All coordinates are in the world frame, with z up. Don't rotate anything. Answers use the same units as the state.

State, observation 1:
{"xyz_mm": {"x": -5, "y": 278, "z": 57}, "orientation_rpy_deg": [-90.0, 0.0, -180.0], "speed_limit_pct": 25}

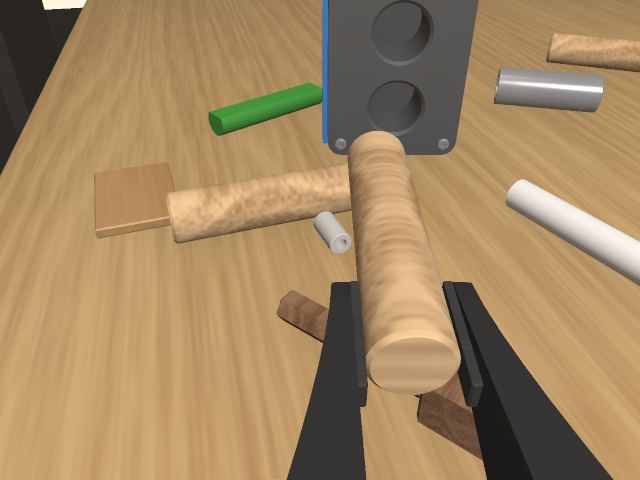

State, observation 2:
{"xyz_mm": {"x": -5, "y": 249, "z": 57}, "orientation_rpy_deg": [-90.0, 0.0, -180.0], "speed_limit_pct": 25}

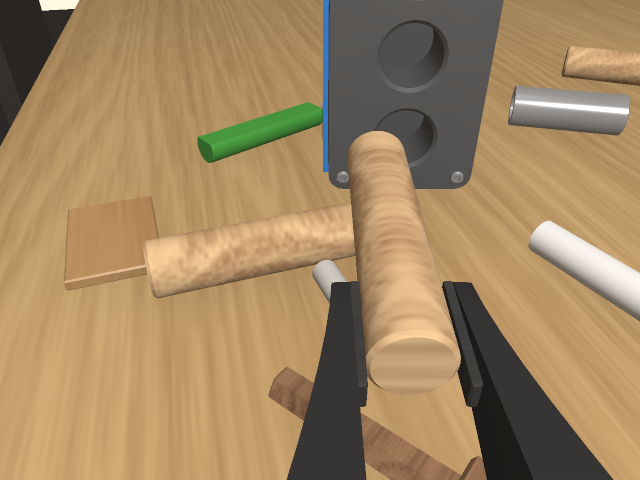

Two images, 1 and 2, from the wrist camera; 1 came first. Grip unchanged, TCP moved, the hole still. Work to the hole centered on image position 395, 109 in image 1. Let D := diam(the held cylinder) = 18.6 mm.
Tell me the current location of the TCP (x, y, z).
{"x": -5, "y": 249, "z": 57}
